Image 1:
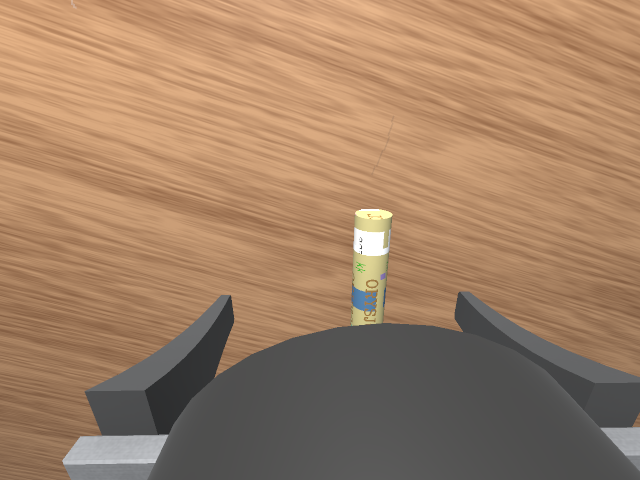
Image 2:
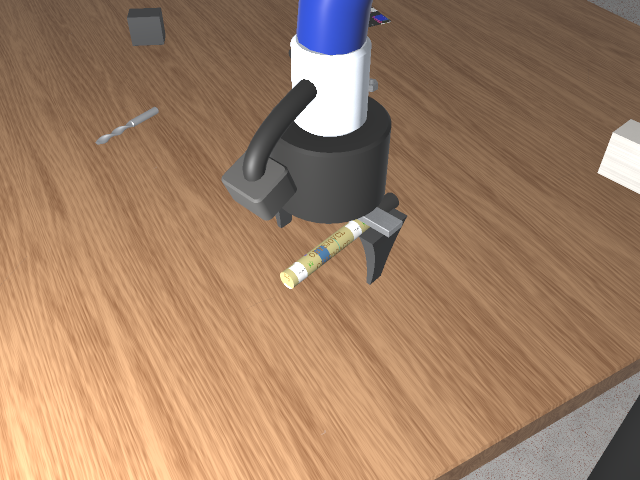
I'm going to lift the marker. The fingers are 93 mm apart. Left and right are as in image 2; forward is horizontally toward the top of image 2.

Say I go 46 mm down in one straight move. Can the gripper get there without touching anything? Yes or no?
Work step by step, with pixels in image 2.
Path of the gripper's tip: (327, 250) to (326, 288)
Height above the table: 26 mm to -20 mm
After 27 mm, a finger hits the table at (291, 244).
Answer: No
